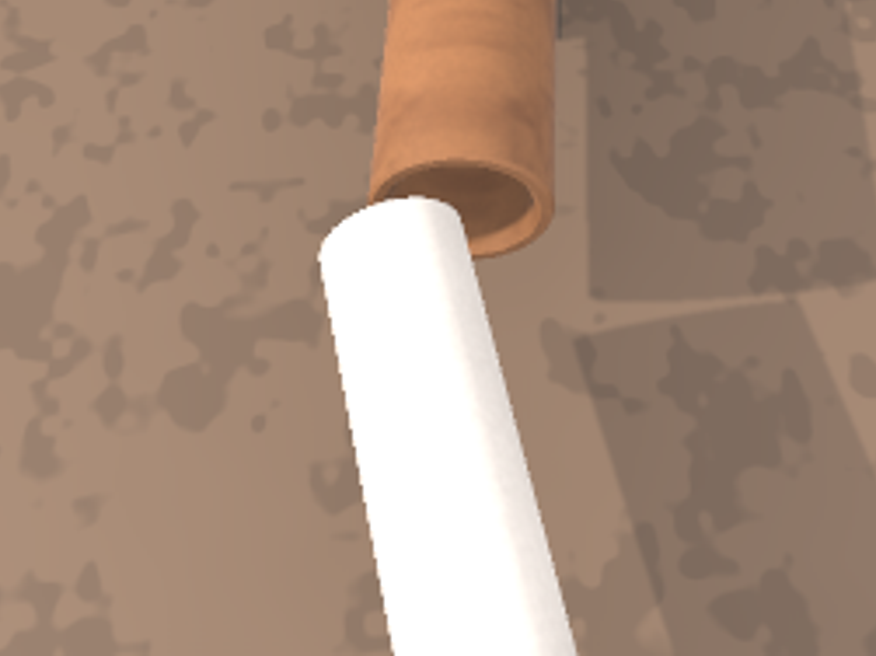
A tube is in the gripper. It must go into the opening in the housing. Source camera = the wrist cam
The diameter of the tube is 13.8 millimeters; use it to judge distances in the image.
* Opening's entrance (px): [461, 211]
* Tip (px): [391, 242]
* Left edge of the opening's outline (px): [388, 207]
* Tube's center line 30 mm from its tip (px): [464, 561]
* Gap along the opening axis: 4 mm
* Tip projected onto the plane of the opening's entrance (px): [394, 207]
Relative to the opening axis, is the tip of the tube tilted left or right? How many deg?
Left, 16°
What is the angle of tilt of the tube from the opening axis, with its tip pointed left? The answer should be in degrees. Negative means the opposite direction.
16
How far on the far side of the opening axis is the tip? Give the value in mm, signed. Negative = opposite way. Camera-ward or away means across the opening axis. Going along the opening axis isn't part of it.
0
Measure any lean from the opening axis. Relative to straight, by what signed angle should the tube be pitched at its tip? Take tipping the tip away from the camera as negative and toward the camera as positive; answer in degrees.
+2°
